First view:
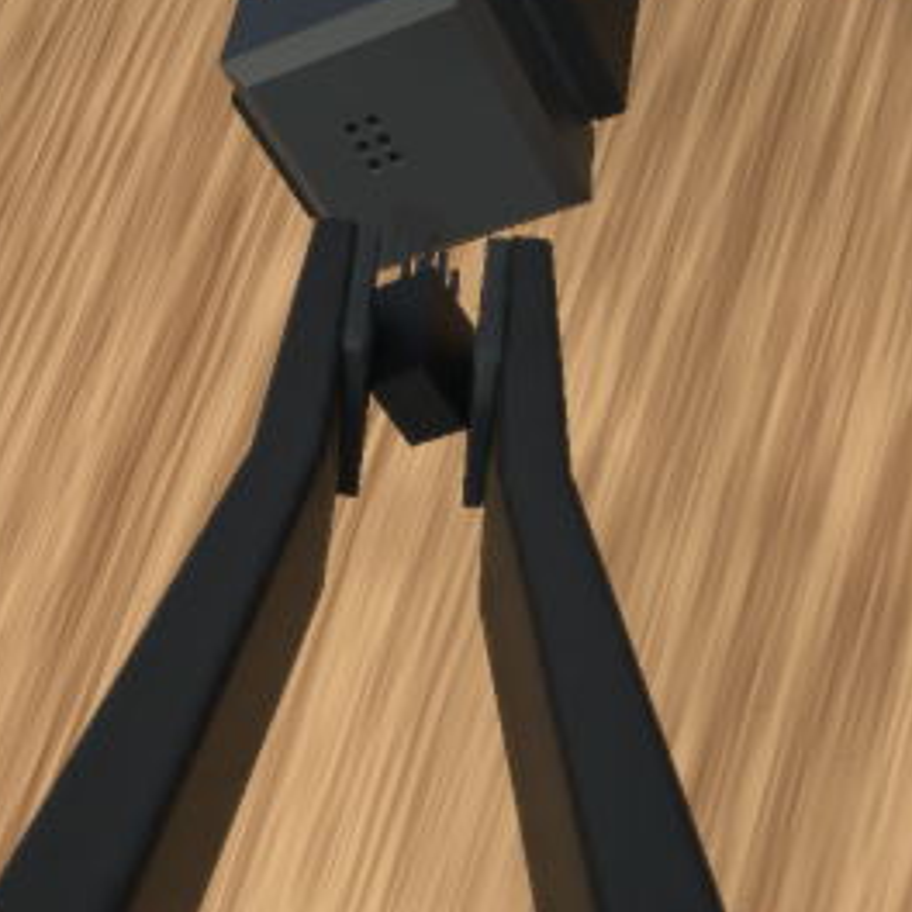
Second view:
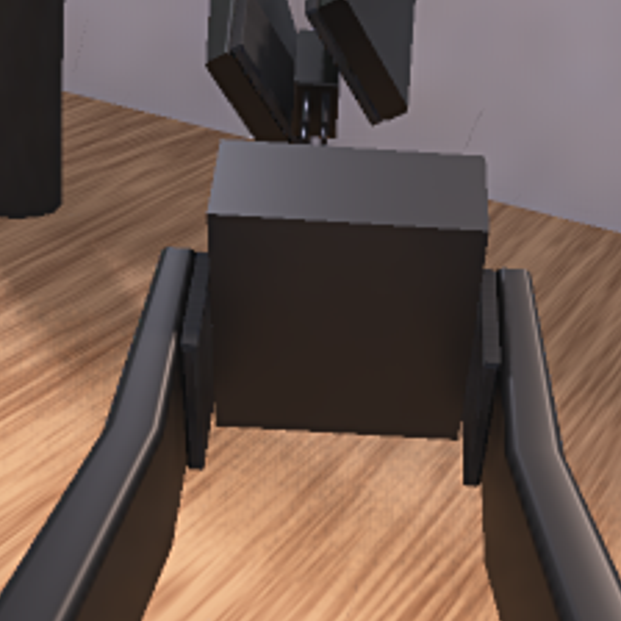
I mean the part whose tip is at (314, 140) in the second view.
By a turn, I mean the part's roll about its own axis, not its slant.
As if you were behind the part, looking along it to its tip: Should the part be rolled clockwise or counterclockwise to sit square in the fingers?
clockwise
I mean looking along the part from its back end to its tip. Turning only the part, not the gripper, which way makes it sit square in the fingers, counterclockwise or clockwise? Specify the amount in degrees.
32° clockwise
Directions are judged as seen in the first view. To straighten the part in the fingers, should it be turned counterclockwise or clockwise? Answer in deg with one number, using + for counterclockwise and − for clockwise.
-32
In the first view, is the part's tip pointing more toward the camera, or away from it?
away
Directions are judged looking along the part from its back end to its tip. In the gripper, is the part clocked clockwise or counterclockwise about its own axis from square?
counterclockwise
